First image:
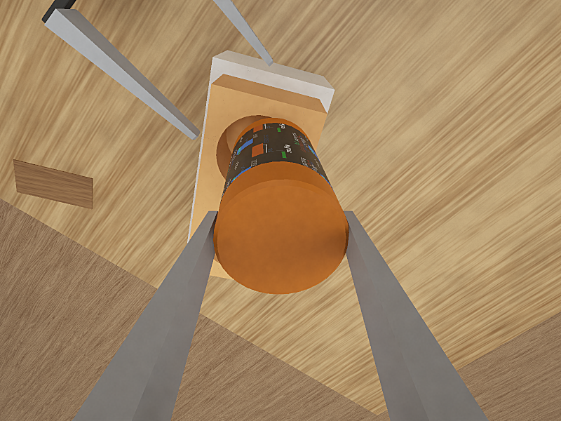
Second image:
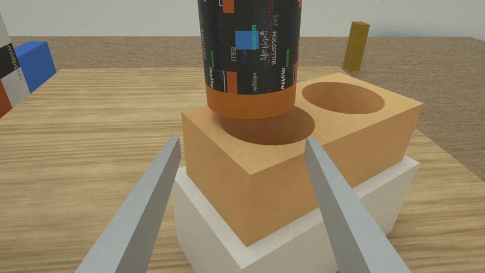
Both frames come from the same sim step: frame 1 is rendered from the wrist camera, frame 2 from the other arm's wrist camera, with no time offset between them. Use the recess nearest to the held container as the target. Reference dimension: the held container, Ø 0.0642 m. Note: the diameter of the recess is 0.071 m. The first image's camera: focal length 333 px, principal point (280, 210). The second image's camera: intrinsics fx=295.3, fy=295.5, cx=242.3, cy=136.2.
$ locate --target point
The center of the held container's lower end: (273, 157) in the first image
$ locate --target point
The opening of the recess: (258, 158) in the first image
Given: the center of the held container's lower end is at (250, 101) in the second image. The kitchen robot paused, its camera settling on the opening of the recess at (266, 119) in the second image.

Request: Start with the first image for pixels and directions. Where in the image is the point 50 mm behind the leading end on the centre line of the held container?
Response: (275, 182)
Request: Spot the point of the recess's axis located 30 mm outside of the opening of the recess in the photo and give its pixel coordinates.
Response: (256, 171)
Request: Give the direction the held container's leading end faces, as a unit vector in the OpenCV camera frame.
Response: [-0.05, -0.46, 0.88]
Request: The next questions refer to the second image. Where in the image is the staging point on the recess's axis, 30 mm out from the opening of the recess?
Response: (269, 81)
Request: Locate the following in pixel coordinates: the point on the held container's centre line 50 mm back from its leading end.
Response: (250, 31)
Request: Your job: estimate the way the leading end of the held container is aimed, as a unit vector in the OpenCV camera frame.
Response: [0.03, 0.86, 0.50]
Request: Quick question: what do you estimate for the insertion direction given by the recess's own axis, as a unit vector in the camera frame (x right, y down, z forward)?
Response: [-0.03, 0.86, 0.52]
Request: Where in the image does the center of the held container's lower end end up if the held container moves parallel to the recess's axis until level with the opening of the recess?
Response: (250, 116)
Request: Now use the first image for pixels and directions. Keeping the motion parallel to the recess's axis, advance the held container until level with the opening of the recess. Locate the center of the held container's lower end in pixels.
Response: (273, 153)
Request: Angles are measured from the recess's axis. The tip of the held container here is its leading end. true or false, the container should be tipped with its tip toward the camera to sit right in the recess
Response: true
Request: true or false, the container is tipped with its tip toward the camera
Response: false
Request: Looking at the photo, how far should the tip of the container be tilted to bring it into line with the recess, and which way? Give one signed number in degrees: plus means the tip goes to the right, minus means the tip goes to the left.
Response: 3°
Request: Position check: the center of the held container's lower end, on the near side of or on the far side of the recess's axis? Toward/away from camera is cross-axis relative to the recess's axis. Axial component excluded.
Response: Near side
